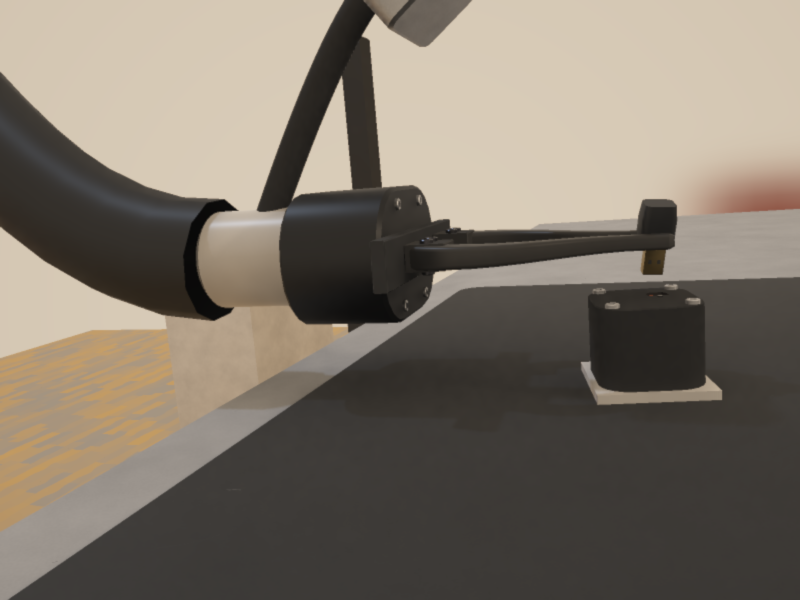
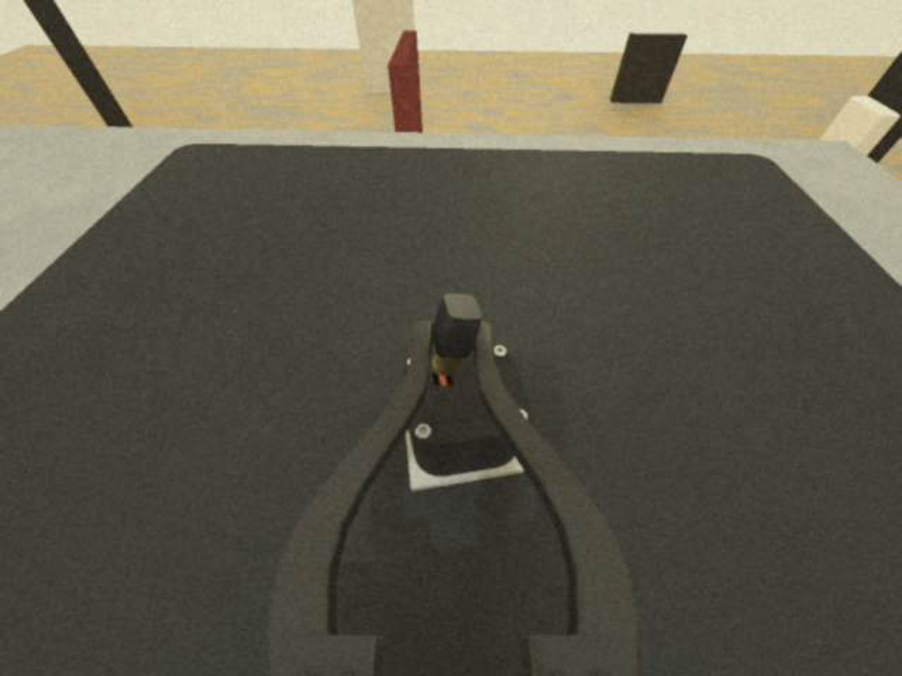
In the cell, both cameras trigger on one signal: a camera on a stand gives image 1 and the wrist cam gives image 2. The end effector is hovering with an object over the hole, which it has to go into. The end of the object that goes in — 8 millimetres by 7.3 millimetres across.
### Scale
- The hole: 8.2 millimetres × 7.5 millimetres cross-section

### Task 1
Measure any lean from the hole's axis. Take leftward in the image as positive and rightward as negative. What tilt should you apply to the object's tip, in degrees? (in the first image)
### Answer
-7.8°
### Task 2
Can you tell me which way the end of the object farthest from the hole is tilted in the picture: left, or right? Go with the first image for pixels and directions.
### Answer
Right
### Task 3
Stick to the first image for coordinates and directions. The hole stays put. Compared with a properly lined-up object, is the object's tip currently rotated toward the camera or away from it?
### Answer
The tip is rotated 13.0° away from the camera.
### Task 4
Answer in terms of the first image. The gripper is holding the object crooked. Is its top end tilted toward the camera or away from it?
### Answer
toward
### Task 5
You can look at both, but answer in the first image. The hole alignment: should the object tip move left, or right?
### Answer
right
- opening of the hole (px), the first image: [656, 293]
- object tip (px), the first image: [650, 271]
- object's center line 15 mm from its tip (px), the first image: [655, 237]
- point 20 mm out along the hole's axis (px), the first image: [655, 245]
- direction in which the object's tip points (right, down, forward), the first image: [0.02, 0.91, 0.41]
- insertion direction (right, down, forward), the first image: [0.08, 0.98, 0.16]
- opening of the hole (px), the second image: [442, 377]
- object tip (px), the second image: [442, 367]
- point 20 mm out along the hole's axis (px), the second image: [441, 345]
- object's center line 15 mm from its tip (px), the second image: [452, 338]
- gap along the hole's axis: 9.3 mm
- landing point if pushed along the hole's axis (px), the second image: [443, 381]
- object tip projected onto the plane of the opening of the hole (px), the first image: [651, 294]
